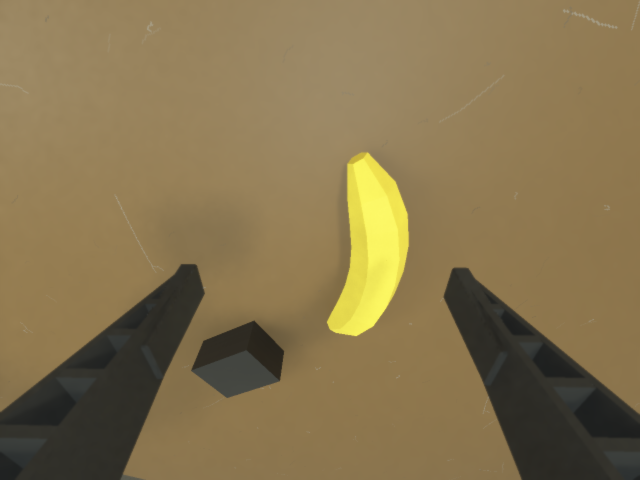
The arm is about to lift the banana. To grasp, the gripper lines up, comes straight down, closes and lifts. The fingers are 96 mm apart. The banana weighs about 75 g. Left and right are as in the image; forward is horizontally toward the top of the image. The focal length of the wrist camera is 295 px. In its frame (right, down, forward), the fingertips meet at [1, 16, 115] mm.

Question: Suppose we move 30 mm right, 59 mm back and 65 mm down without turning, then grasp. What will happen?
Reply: It's held firmly, and lifts cleanly.

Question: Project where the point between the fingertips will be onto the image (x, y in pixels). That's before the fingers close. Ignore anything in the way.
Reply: [367, 283]

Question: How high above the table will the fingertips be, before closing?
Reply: 9 mm

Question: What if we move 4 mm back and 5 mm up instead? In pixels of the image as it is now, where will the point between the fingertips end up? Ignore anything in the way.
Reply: [323, 297]

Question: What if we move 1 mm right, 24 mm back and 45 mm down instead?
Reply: [325, 260]

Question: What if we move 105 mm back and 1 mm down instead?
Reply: [322, 416]
